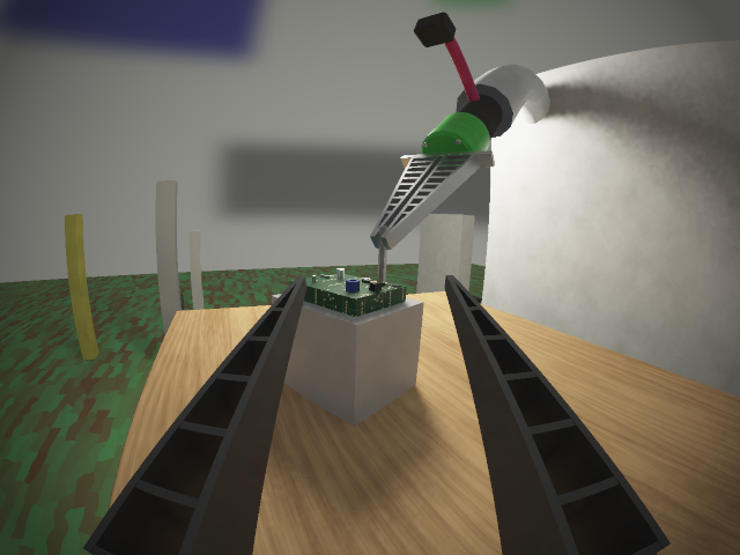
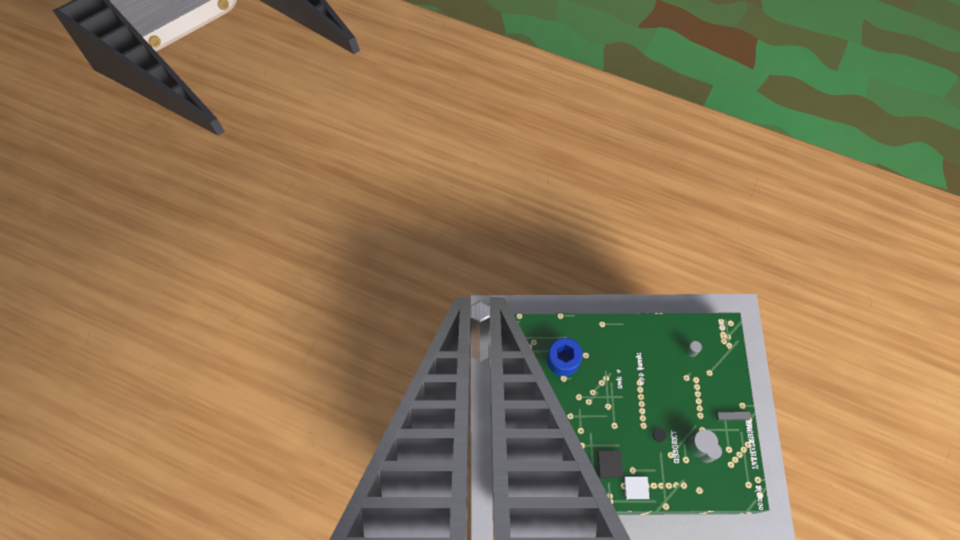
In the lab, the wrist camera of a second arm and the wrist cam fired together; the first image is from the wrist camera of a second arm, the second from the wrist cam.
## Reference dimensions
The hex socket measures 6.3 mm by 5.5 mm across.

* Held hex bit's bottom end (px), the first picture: (381, 282)
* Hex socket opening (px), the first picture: (352, 280)
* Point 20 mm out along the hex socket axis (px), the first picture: (353, 254)
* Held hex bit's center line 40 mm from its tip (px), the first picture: (383, 226)
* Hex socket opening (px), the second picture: (565, 353)
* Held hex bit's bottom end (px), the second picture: (479, 352)
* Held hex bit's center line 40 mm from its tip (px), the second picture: (480, 311)
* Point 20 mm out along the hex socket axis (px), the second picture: (572, 334)
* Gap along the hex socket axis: 2.5 mm
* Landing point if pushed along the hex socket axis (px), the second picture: (479, 355)
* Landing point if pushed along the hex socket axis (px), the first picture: (381, 286)
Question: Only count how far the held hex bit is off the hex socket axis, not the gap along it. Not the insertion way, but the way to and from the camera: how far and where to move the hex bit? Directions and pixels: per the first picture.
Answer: 17.5 mm farther from the camera
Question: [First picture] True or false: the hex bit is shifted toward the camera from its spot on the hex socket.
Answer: True
